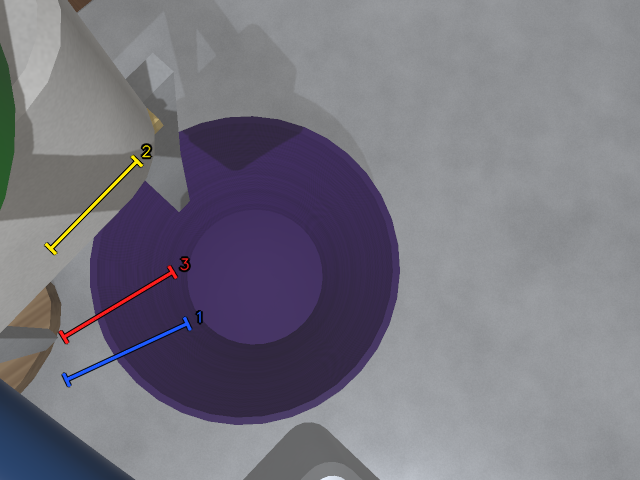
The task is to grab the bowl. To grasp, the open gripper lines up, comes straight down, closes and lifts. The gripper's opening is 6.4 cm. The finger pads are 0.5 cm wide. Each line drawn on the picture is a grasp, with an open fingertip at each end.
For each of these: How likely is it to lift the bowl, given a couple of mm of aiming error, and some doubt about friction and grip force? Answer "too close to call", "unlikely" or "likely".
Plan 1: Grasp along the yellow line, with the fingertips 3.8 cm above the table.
unlikely
